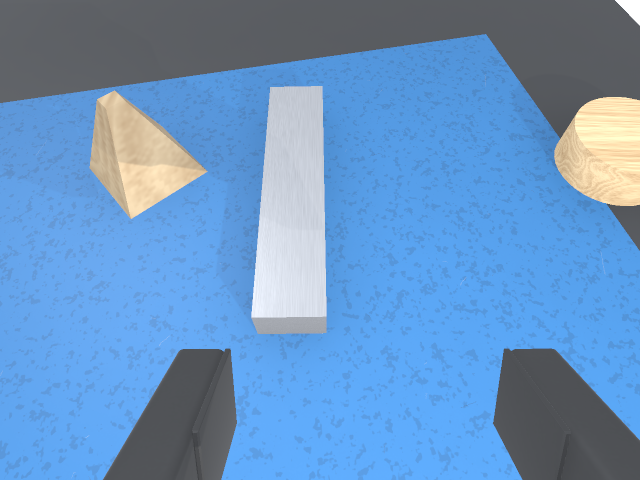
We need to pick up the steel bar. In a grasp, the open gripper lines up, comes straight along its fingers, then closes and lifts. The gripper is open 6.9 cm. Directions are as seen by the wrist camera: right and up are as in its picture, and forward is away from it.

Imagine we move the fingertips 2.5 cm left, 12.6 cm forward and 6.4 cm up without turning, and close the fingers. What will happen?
It's held firmly, and lifts cleanly.
